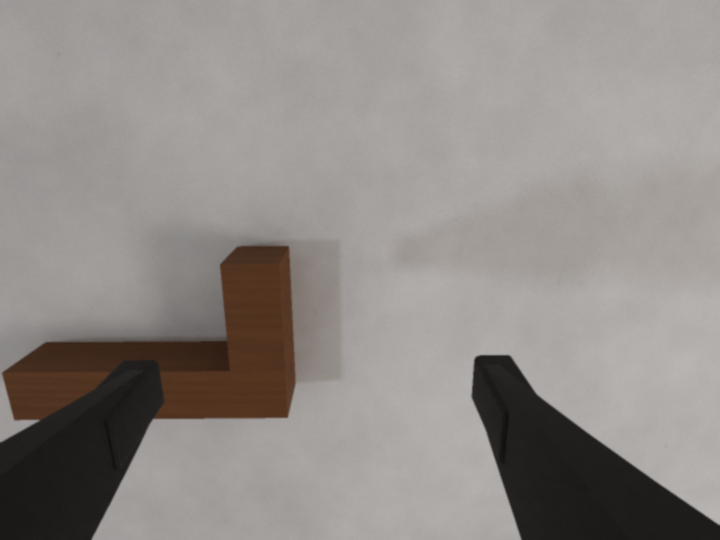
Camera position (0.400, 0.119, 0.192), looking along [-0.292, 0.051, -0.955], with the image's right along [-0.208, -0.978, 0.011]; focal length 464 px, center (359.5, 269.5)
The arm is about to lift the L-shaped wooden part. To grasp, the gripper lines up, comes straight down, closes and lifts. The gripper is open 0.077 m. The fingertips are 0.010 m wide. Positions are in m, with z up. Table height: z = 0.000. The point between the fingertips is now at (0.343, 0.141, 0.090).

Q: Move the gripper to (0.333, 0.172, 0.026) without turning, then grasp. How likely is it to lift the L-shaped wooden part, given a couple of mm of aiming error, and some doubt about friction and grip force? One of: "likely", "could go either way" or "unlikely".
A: could go either way
